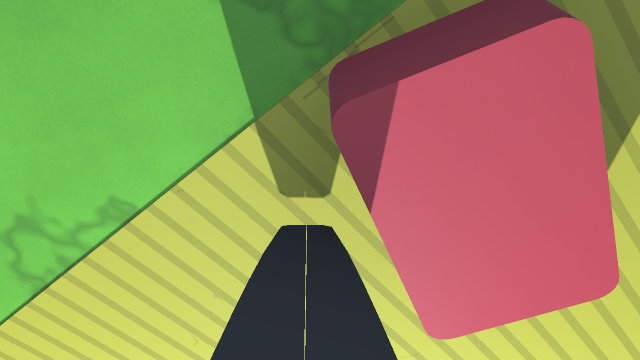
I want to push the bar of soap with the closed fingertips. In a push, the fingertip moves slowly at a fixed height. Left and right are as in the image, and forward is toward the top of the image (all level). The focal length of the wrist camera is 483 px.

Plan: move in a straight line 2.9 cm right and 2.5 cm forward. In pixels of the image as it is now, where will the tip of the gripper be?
(406, 163)

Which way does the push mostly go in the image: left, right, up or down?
right

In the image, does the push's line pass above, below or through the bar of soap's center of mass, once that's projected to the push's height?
Above it

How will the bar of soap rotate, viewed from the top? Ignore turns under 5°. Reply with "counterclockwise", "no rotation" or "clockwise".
clockwise

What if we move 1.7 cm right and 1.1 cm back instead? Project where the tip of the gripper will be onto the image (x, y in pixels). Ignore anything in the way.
(358, 254)

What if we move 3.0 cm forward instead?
(304, 148)

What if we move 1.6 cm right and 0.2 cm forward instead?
(358, 225)

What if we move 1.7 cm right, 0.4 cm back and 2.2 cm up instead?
(366, 290)

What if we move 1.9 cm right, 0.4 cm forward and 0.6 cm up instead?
(370, 231)
